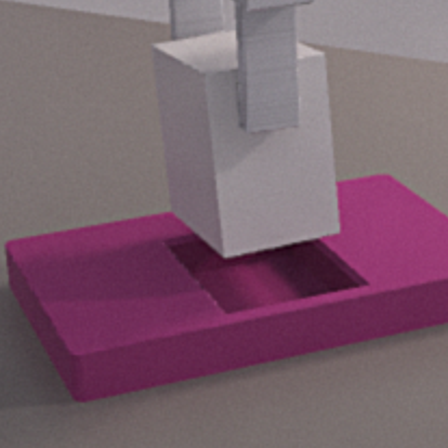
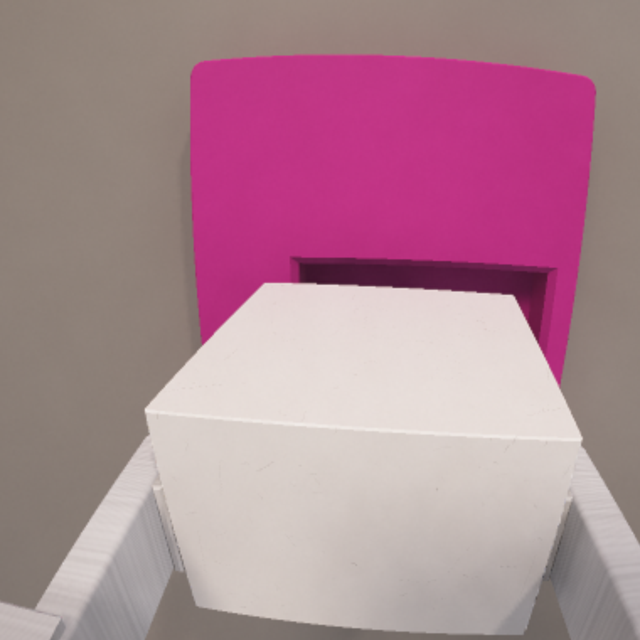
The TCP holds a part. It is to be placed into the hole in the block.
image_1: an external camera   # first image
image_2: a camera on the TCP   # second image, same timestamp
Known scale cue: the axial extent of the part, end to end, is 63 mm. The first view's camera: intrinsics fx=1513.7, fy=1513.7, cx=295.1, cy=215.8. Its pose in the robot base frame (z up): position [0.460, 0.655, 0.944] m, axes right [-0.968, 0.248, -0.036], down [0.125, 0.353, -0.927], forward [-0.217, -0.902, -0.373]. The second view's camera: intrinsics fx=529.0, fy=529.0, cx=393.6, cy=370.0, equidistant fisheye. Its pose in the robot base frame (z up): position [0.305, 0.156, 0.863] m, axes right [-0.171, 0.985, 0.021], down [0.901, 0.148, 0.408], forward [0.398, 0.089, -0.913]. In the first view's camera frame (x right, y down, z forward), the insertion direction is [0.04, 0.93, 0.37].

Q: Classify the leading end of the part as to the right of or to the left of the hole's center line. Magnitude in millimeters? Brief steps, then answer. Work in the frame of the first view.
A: Leading end at (252, 222), hole at (261, 261)
Gap along the axis ≈ 11.1 mm
Pushed straight in, it lands at (254, 251)
Its miss has a component of 6.8 px to the left
Scale that way ≈ 2.81 px/mm
Offset = 6.8 / 2.81 = 2.4 mm
Answer: 2.4 mm left

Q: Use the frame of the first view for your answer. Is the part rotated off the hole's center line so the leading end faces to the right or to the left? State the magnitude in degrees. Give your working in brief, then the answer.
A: Leading end at (252, 222)
50 mm back along its center line: (238, 85)
If it were straight, that would be at (245, 87)
The difference has a component of 7.3 px to the left
At about 2.9 px/mm, that's 7.3 / 2.9 = 2.5 mm
Its rear end leans asin(2.5 / 50) = 3° that way, so its leading end points to the right
Answer: 3 deg right

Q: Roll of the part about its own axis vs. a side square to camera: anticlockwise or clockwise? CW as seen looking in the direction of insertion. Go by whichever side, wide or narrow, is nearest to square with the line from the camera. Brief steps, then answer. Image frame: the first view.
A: Across its leading end, its midline runs from (196, 234) to (307, 210)
Square to the camera, that would run from (193, 228) to (311, 216)
So it's rolled about 18° anticlockwise
Answer: anticlockwise

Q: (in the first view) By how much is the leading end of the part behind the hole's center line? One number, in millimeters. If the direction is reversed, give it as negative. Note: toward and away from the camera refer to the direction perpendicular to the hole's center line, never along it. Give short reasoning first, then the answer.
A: The first view: leading end at (252, 222), hole at (261, 261)
The second view: leading end at (384, 367), hole at (421, 355)
Let g be the gap along the axis, d the offset away from the first view's camera, and s the offset to the right in the first view
s ≈ -2.4 mm
In the first view it looks 14.1 mm out along the axis: 0.92 g + 0.4 d = 14.1
In the second view it looks -9.6 mm across the axis (right is positive): -0.84 d + 0.54 s = -9.6
Solving: g = 11.0 mm, d = 9.9 mm
Answer: 9.9

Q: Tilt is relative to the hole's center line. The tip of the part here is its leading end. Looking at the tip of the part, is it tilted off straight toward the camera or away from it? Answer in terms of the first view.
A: Toward

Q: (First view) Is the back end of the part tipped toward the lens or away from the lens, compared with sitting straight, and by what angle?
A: Away from the lens, 4°
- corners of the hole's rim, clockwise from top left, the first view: (167, 241), (290, 218), (363, 283), (228, 311)
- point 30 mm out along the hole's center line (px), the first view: (257, 182)
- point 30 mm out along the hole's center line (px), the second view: (430, 407)
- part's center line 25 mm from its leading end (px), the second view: (376, 418)
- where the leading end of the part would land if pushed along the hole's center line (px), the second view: (384, 351)

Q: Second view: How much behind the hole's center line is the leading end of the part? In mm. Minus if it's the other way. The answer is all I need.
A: -2.3

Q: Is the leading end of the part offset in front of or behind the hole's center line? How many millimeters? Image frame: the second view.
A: 2.3 mm in front
